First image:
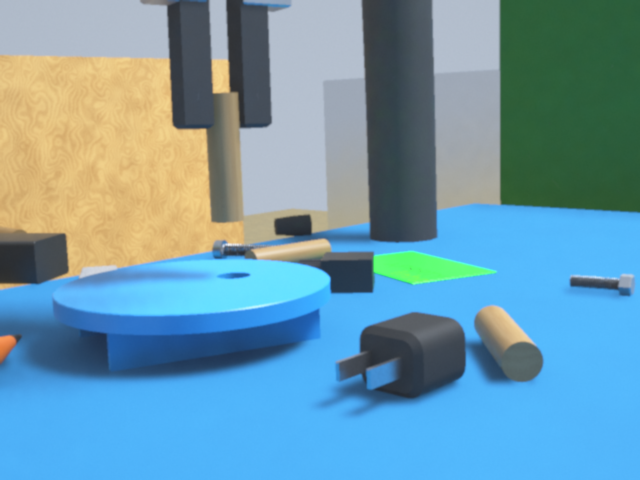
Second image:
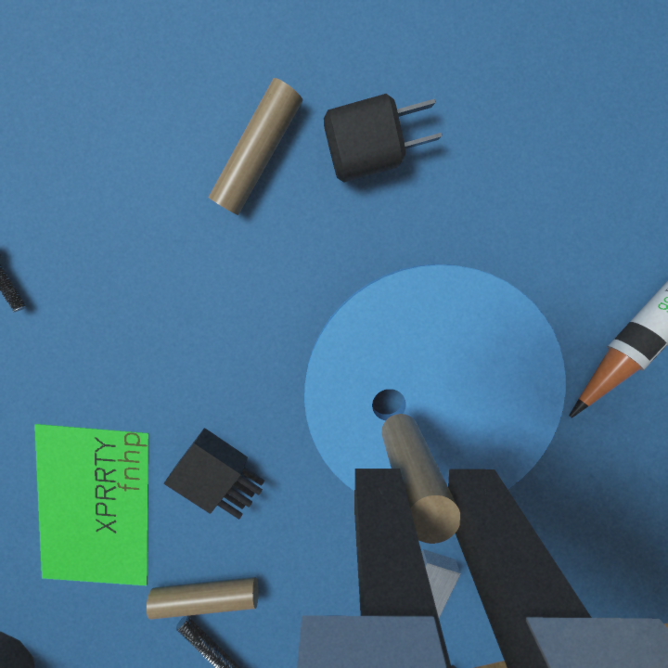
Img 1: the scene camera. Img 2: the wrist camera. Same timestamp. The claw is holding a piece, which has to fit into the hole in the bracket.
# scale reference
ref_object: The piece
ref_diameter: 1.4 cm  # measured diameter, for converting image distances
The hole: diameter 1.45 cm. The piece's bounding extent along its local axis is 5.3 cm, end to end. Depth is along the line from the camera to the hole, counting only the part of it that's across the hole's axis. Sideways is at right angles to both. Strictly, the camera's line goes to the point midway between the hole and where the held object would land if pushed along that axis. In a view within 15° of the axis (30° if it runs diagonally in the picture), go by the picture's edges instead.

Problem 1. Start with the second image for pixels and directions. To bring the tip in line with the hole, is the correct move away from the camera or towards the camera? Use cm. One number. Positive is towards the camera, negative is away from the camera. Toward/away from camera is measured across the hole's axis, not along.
0.16

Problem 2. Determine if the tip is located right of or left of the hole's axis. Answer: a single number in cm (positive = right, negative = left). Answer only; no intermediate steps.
0.04

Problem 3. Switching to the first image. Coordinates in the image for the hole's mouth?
[233, 275]

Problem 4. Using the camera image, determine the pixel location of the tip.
[227, 220]

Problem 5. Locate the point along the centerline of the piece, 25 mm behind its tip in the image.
[224, 161]

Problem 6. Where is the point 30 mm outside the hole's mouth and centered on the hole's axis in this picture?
[230, 205]

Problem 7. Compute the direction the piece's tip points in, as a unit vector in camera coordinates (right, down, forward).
[0.04, 0.99, 0.15]

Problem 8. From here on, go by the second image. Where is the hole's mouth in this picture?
[389, 405]

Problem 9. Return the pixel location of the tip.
[400, 431]

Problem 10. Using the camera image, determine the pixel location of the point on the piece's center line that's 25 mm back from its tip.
[412, 464]

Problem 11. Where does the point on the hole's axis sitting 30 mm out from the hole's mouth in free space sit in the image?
[400, 435]

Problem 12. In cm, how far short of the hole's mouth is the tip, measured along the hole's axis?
2.36 cm

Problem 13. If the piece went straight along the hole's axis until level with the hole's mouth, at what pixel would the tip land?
[391, 408]

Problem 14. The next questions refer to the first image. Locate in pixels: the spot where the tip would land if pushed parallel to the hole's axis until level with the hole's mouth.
[230, 275]
